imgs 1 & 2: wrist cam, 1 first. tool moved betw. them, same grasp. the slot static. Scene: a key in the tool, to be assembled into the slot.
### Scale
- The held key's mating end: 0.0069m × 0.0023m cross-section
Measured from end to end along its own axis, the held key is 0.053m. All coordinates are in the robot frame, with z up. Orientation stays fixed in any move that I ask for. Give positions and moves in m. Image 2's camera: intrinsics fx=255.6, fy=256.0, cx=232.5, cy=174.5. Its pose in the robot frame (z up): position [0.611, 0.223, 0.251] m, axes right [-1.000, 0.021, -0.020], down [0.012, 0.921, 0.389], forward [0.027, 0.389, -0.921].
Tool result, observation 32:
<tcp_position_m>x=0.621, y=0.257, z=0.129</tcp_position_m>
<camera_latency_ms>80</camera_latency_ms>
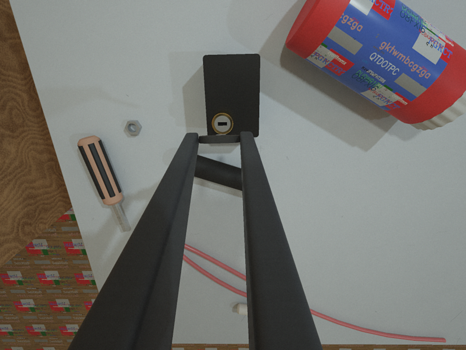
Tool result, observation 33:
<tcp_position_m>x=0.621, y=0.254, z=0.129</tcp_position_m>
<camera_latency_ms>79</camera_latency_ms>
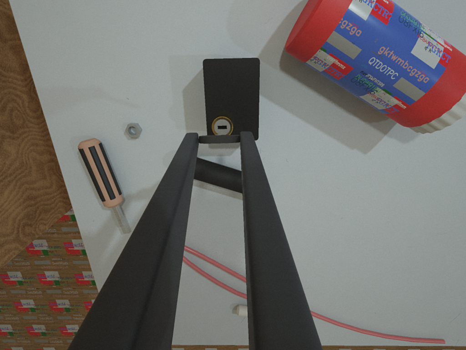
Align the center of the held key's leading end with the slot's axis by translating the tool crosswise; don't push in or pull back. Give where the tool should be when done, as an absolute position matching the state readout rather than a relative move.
x=0.622, y=0.256, z=0.129
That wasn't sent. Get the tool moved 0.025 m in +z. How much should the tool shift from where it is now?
x=0.000, y=0.000, z=0.025
